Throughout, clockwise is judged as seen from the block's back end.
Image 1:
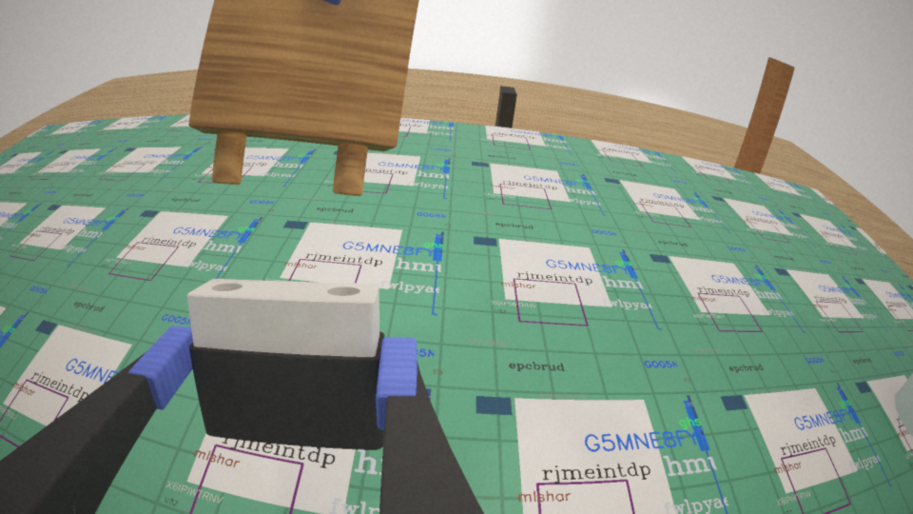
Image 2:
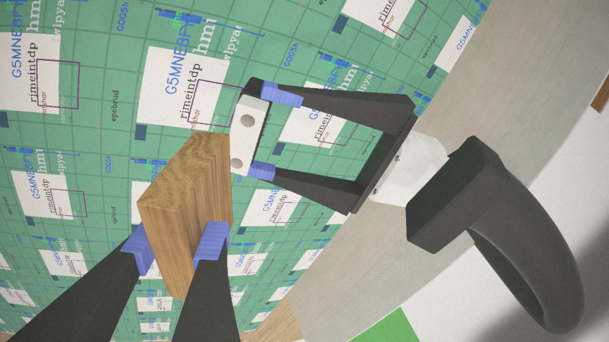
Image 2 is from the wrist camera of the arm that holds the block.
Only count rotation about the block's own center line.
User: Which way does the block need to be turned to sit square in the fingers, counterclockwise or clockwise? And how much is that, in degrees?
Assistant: Counterclockwise, 1°

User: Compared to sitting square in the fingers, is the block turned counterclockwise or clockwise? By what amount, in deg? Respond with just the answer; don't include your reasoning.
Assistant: Clockwise, 1°
